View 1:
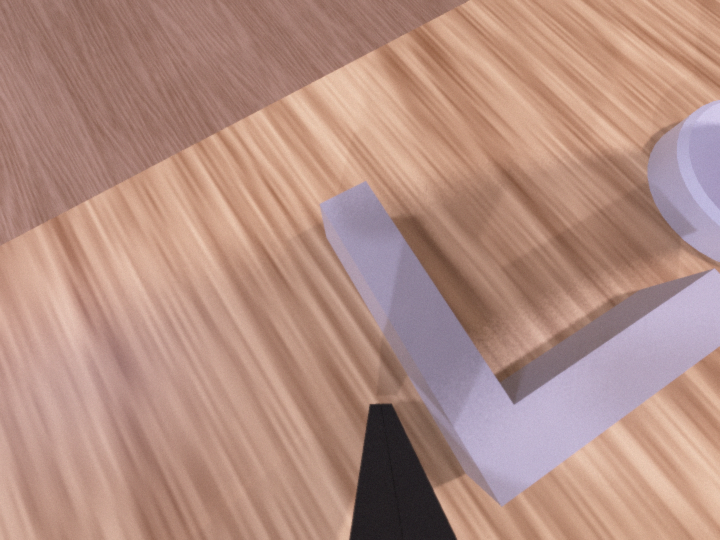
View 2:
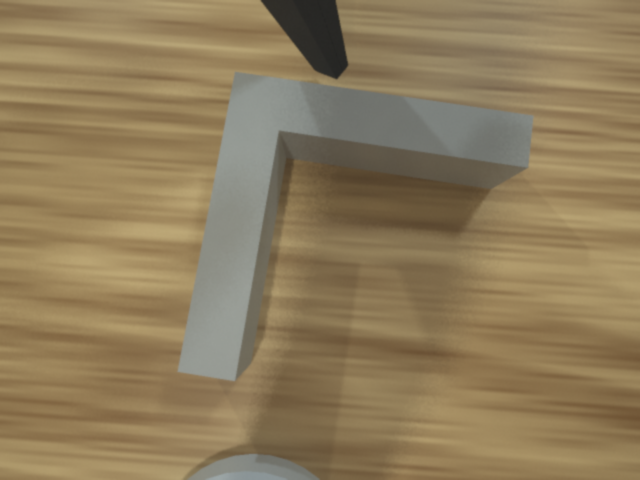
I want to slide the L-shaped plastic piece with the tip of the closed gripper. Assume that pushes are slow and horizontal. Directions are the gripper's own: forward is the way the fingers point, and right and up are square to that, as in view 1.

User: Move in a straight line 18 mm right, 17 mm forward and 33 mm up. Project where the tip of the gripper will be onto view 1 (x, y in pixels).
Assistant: (419, 323)

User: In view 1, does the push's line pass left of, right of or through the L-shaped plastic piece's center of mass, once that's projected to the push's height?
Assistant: Left of it

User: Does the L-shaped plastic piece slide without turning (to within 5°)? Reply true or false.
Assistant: false
